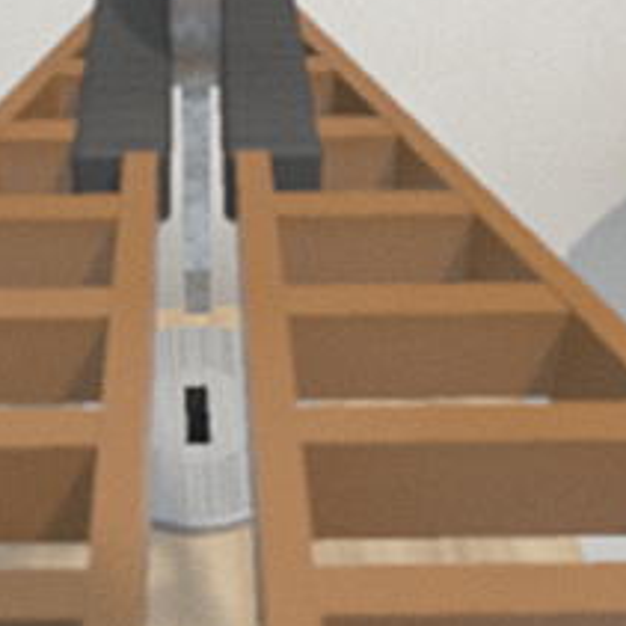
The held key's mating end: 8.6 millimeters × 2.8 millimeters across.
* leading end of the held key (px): (197, 305)
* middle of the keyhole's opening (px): (197, 414)
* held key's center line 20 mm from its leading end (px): (196, 163)
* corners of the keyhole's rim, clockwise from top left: (183, 386), (207, 384), (212, 444), (186, 445)
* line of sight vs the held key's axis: 43°
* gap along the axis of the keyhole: 25 mm
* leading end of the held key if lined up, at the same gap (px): (195, 272)
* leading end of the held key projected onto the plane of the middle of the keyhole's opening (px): (199, 448)
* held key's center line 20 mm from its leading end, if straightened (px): (196, 163)
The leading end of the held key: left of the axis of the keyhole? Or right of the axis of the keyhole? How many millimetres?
0 mm
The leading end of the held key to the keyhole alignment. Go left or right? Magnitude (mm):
0 mm
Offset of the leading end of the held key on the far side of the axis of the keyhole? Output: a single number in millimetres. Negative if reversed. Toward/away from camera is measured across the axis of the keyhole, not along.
-5
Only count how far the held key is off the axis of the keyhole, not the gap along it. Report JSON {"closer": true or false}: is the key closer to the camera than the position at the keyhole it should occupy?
{"closer": true}
